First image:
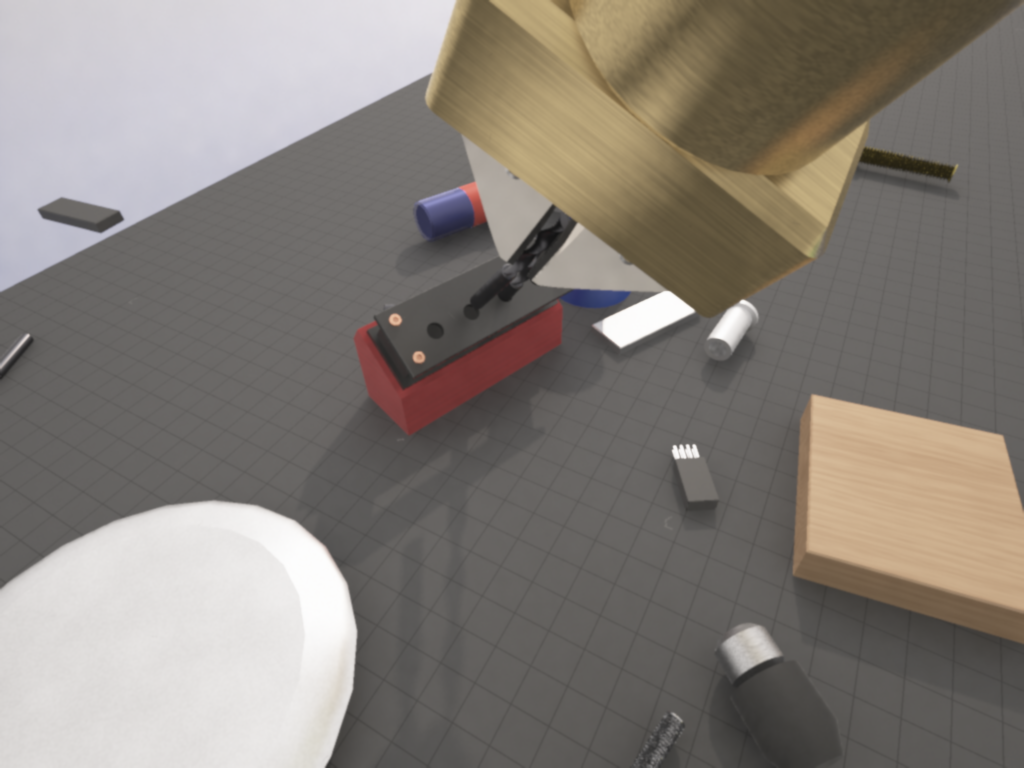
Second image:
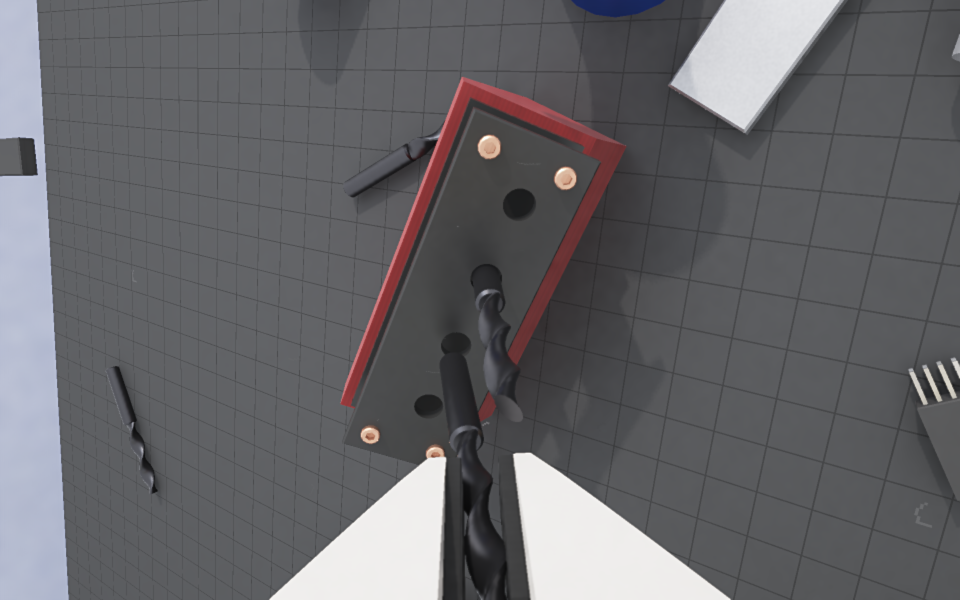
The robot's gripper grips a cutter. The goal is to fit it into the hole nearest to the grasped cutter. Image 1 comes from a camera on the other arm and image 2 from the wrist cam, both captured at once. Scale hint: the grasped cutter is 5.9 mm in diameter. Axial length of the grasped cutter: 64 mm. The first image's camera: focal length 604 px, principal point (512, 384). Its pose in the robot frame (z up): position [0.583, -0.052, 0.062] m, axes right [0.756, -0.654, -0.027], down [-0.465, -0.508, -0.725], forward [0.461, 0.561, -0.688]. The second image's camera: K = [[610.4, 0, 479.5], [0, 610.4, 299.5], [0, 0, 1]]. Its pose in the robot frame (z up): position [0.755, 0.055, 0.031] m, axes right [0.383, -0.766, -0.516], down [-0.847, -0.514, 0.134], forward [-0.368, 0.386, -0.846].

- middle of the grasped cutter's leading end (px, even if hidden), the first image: (476, 302)
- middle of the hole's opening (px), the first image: (471, 311)
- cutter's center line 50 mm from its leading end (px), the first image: (541, 242)
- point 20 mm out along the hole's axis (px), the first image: (488, 291)
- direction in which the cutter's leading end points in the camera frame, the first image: [-0.45, 0.26, 0.85]
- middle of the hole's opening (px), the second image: (456, 345)
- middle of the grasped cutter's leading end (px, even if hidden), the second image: (452, 363)
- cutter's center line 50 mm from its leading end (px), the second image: (483, 533)
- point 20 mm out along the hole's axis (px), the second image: (458, 395)
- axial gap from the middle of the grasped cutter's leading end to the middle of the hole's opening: 7.9 mm
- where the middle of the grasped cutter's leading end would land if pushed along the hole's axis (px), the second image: (452, 345)
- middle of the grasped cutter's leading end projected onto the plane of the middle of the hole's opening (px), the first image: (469, 310)

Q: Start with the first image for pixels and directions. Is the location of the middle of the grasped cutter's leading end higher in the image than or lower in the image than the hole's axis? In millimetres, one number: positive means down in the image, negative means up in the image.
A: -0.6

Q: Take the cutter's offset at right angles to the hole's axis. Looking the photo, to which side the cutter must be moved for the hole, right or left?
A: Right

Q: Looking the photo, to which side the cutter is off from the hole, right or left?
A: Left
